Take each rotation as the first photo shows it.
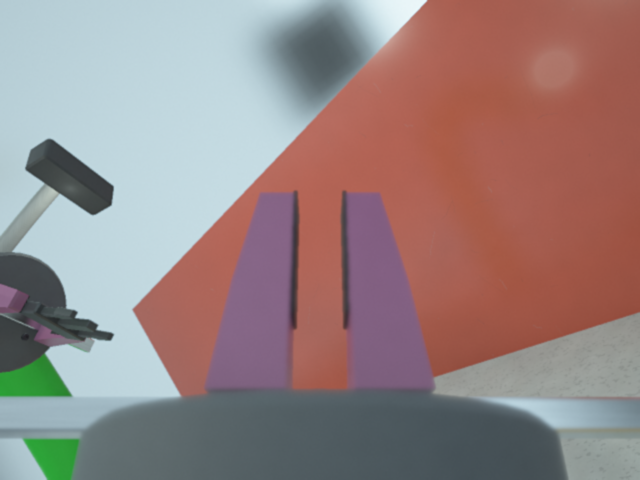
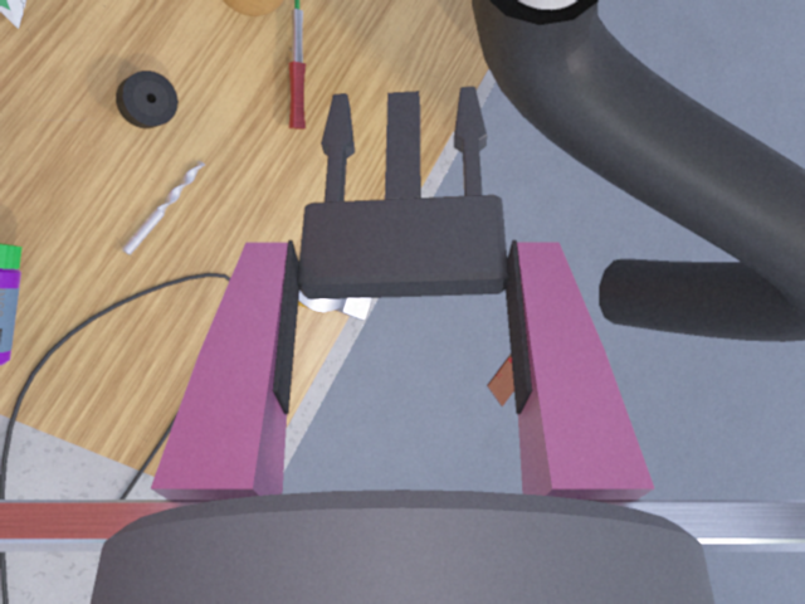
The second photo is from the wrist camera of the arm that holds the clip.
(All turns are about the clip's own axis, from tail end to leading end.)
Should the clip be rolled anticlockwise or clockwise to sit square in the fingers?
Anticlockwise
